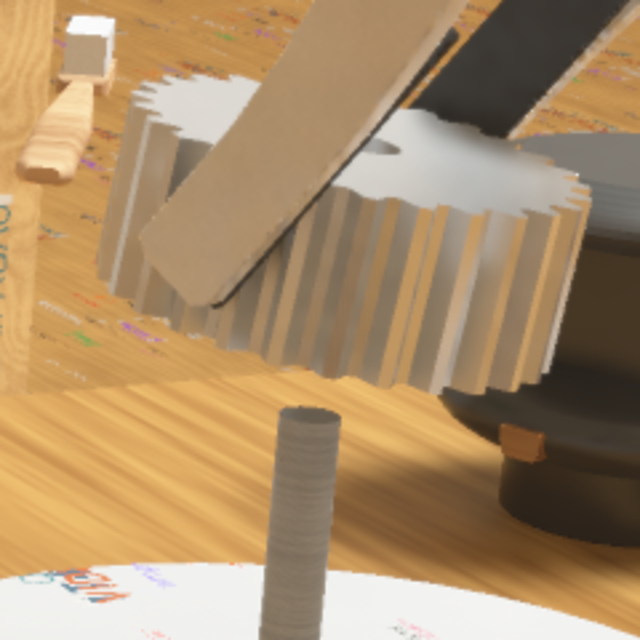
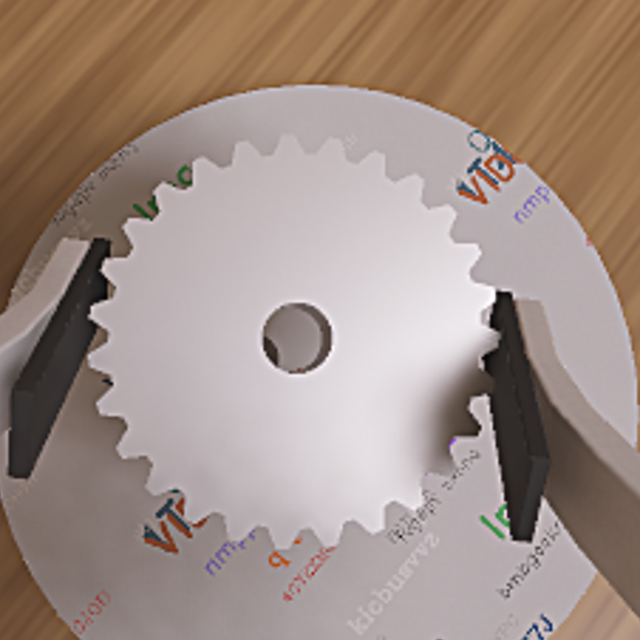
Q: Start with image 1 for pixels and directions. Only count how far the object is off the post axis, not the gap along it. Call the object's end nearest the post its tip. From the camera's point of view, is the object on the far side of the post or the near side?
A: The far side

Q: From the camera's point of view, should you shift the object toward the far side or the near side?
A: The near side

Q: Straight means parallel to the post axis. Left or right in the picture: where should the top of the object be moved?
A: Left

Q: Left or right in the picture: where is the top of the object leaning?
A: Right
